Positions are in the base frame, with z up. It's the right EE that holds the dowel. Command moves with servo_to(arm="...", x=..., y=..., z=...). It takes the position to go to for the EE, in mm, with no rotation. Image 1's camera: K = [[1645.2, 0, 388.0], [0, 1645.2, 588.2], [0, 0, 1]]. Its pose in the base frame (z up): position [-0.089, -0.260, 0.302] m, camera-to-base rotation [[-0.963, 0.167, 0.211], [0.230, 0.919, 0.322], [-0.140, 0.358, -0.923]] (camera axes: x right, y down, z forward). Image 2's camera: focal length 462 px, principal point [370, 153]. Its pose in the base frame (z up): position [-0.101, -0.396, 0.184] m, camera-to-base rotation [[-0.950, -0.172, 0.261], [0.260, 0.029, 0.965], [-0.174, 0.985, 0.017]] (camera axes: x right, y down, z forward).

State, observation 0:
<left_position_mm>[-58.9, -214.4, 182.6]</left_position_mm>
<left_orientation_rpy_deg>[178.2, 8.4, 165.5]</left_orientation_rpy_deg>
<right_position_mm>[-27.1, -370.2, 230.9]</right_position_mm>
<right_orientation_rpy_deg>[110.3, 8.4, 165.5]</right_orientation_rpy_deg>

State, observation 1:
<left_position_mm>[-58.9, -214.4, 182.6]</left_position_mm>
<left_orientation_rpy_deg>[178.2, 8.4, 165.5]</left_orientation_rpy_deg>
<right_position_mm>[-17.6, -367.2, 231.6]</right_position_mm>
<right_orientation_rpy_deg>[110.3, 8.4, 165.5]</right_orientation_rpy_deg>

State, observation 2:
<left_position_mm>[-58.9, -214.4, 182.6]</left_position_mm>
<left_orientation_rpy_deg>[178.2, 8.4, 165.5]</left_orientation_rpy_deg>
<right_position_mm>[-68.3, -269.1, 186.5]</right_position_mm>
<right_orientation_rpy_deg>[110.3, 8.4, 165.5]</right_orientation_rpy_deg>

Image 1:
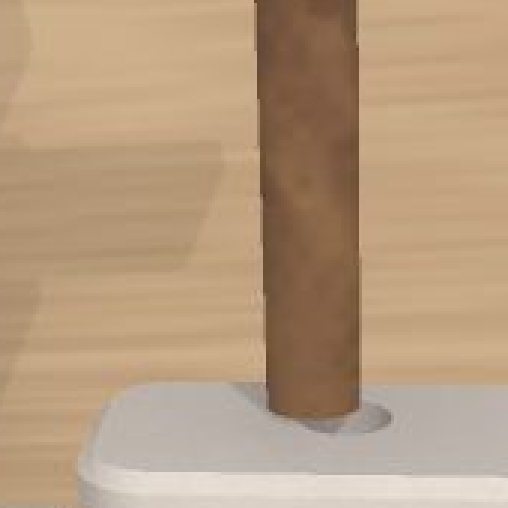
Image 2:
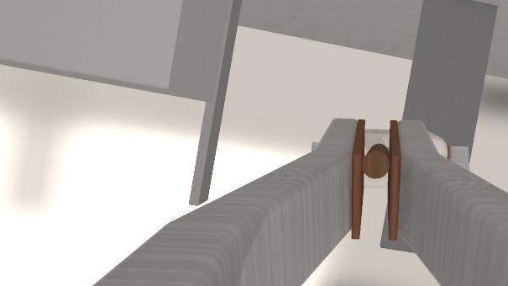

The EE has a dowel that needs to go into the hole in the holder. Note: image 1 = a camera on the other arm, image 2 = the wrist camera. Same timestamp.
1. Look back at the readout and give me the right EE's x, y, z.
[-68.3, -269.1, 186.5]

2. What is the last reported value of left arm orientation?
[178.2, 8.4, 165.5]
